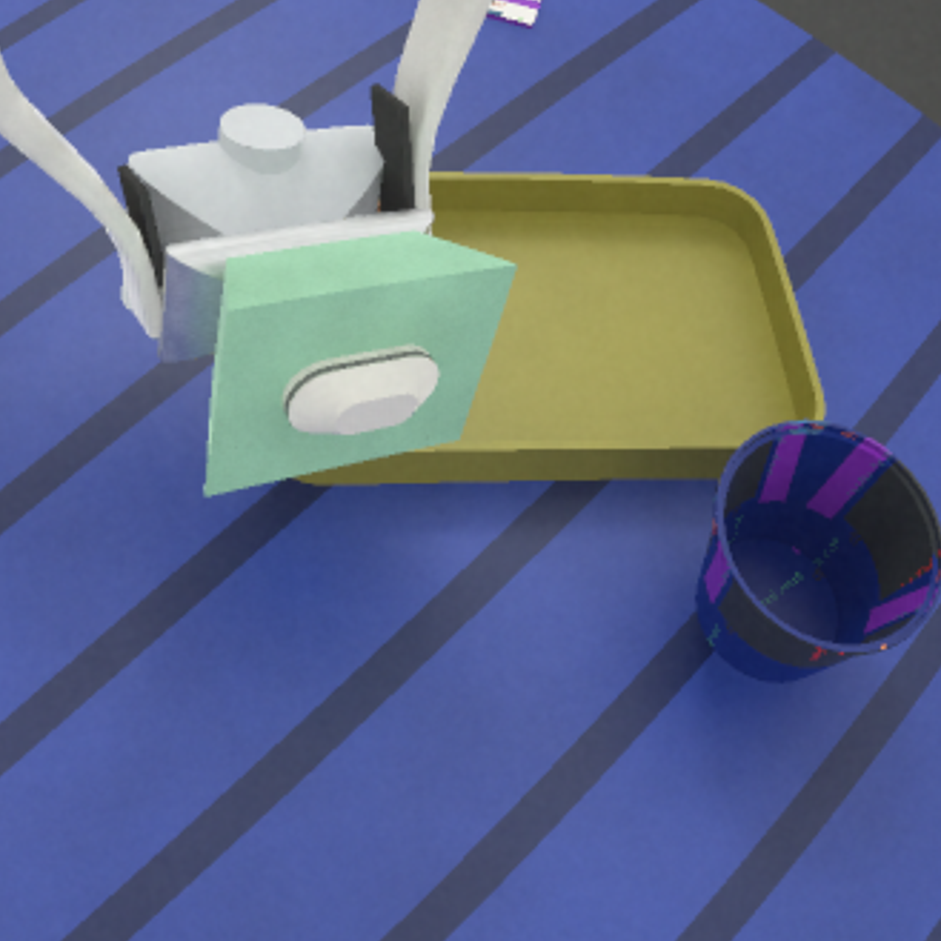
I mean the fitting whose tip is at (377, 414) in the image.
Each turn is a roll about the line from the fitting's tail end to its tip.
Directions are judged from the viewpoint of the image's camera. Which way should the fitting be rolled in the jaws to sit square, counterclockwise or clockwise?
Counterclockwise

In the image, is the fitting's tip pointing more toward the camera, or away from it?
Toward
